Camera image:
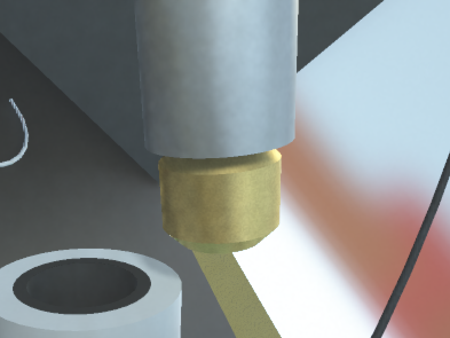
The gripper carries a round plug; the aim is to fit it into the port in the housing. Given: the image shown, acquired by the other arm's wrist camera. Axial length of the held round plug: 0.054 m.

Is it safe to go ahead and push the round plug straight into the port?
No. Swing the round plug's rear end 5 deg right, pivoting on its tip. Move the round plug 20 mm left and 1 mm away from the camera. Then slide it straight in.
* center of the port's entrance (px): [82, 283]
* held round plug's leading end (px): [220, 238]
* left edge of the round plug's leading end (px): [180, 241]
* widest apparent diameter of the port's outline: 111 px
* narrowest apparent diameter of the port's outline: 45 px
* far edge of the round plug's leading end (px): [216, 224]
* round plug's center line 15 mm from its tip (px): [218, 132]
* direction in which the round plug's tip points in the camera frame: [0.10, 0.91, 0.41]
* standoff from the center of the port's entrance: 7 mm
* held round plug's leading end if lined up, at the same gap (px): [80, 236]
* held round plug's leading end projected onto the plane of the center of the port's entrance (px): [218, 285]
